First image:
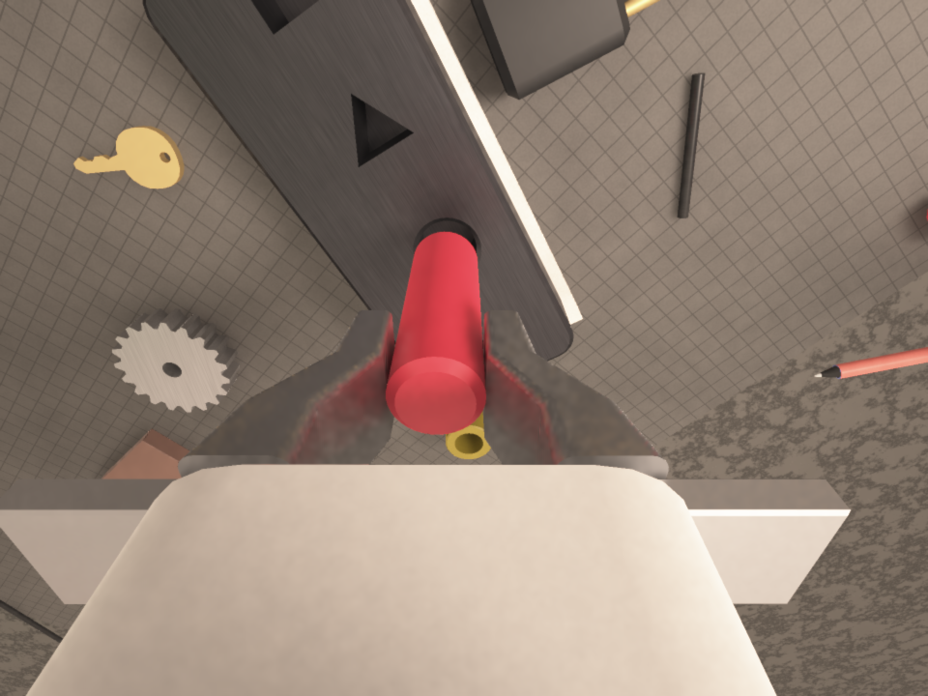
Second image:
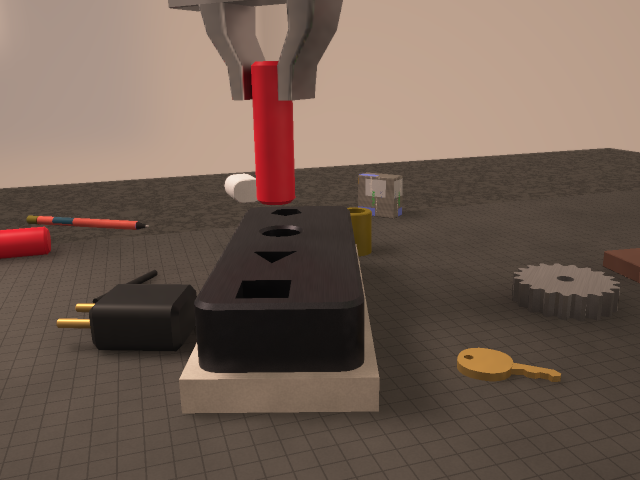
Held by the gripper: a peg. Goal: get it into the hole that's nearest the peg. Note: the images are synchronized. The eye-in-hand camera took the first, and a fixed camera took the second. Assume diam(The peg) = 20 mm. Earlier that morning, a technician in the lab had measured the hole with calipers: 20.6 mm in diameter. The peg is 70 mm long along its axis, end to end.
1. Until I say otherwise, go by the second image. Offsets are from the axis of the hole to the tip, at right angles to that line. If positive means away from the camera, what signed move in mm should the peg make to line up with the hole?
+3.2 mm
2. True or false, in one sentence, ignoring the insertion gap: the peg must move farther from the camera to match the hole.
True, it must move farther from the camera.
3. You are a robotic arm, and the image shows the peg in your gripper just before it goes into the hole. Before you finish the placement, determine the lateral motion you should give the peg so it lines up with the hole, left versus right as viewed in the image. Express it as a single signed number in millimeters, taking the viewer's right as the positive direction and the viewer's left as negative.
+2.1 mm
